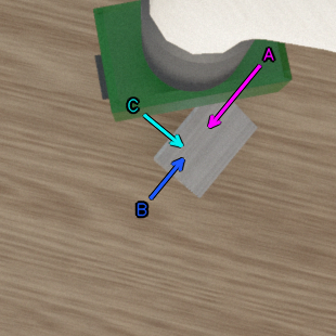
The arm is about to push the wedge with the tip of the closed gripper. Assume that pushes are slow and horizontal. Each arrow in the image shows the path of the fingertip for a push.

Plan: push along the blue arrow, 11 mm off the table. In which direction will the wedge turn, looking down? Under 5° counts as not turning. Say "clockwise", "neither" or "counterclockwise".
neither
